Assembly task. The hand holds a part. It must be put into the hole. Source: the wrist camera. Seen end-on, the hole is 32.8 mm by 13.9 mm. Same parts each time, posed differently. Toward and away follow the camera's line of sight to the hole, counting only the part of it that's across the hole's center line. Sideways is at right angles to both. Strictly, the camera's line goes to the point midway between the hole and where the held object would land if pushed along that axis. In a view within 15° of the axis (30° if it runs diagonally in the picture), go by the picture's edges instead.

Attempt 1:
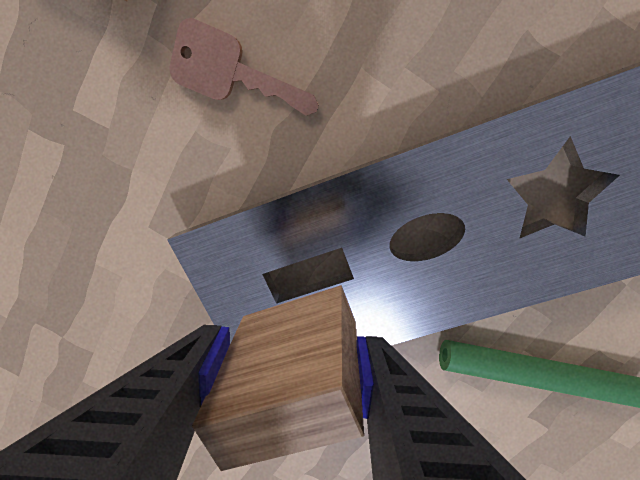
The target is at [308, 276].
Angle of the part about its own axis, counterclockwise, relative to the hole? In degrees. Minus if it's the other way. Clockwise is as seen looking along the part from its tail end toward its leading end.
0
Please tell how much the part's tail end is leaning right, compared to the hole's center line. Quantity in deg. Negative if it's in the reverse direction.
0
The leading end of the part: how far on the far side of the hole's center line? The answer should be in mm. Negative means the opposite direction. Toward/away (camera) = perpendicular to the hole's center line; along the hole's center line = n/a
-0.2
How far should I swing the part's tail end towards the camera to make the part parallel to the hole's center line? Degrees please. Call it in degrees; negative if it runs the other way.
0
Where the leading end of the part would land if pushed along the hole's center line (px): [308, 276]

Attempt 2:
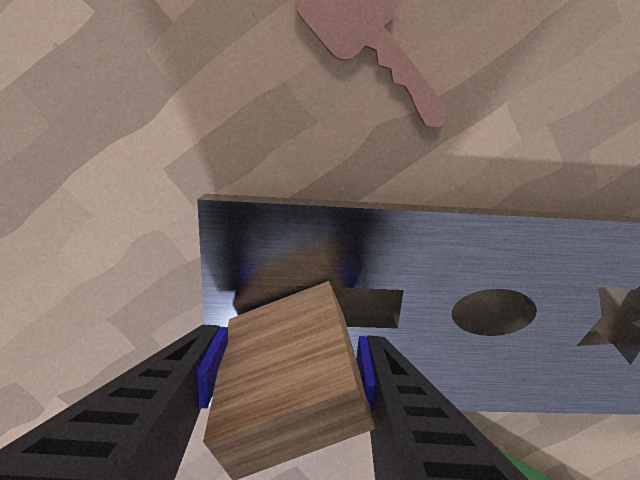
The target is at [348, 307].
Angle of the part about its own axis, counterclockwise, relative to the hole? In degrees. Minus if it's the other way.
+24
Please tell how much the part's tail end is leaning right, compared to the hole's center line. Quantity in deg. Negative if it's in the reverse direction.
+5
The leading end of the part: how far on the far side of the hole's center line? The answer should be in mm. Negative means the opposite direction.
+1.0
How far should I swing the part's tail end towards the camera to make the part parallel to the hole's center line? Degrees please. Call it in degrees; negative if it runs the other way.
+3
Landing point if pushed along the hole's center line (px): [287, 313]

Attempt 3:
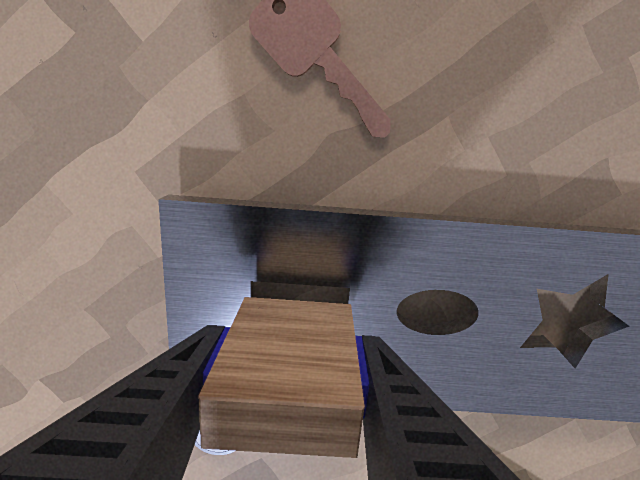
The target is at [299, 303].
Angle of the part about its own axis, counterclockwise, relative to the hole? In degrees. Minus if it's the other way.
0
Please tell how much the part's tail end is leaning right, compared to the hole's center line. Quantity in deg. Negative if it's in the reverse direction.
0
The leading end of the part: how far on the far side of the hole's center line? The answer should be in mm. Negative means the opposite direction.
0.0
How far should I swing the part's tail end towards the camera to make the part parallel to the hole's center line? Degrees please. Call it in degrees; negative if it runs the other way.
0
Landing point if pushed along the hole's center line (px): [299, 303]

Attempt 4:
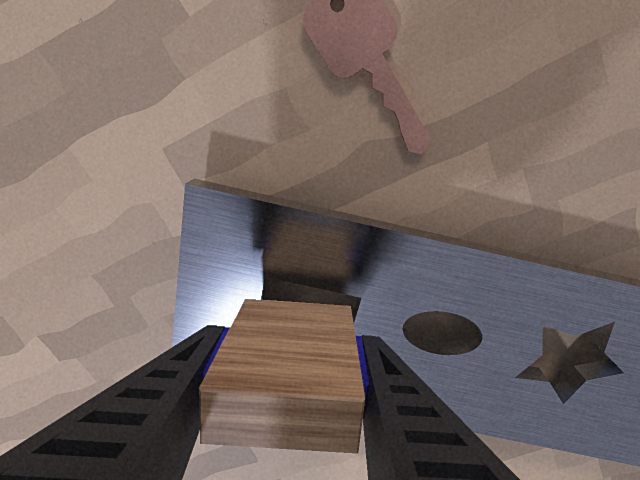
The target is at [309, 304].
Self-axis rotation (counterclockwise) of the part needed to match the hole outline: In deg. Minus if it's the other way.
-8
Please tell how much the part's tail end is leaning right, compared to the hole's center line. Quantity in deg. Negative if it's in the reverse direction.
+1
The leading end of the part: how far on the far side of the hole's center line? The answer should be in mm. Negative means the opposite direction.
-0.2
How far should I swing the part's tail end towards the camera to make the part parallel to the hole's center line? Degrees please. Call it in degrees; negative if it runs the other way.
-7
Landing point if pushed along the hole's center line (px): [300, 303]

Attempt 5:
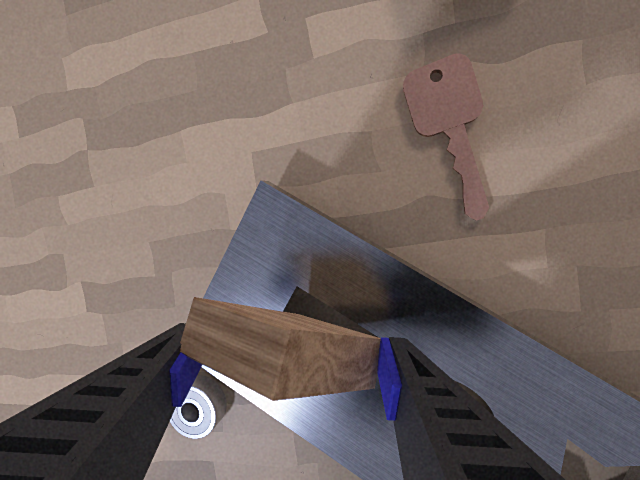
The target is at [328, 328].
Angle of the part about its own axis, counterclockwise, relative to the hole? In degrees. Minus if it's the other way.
+23
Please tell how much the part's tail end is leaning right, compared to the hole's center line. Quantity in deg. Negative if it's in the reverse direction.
-30
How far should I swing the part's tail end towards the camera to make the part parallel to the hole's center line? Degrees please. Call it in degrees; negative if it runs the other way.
-9
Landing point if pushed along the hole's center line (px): [341, 333]

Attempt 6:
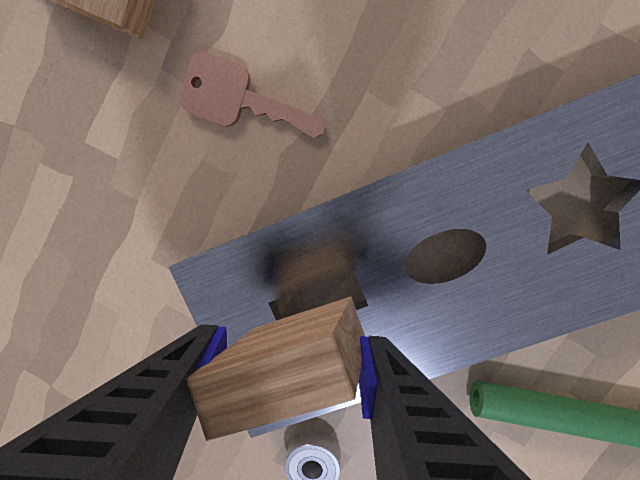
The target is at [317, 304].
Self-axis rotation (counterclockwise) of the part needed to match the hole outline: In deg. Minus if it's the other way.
+2
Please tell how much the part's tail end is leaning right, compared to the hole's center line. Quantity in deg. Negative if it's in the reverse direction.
-7
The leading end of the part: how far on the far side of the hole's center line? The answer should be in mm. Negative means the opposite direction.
+3.3
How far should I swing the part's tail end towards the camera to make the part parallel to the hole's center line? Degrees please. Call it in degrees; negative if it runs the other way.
-7
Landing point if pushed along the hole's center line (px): [314, 312]

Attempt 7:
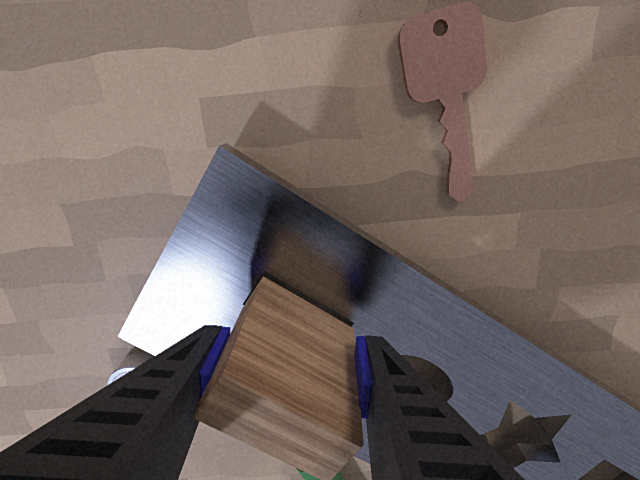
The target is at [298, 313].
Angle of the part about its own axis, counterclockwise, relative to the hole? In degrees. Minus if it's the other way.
0
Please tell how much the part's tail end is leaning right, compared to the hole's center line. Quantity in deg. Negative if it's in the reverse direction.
0
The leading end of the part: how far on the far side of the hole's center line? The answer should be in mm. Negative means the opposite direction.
0.0
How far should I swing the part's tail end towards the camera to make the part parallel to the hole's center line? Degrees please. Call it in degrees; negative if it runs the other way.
0
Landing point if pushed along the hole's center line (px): [298, 313]

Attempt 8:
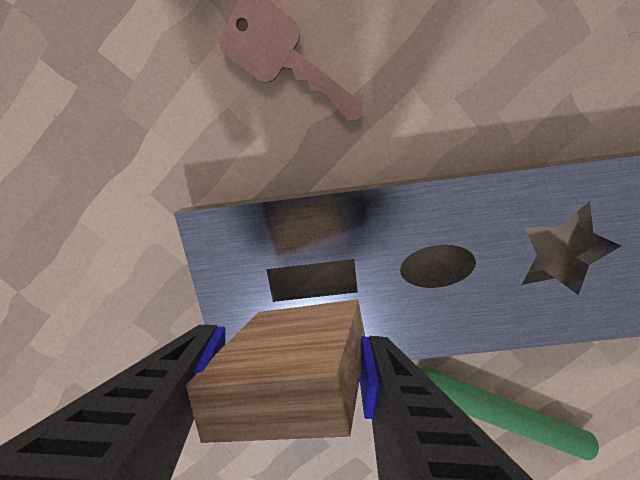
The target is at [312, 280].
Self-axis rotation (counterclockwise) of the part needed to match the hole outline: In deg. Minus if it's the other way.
-5
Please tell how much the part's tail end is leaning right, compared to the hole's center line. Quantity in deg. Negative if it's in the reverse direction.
-11
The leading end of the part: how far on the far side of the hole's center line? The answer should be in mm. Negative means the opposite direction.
+2.5
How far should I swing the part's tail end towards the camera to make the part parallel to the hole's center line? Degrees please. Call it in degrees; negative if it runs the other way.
-8
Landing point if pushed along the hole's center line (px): [313, 286]
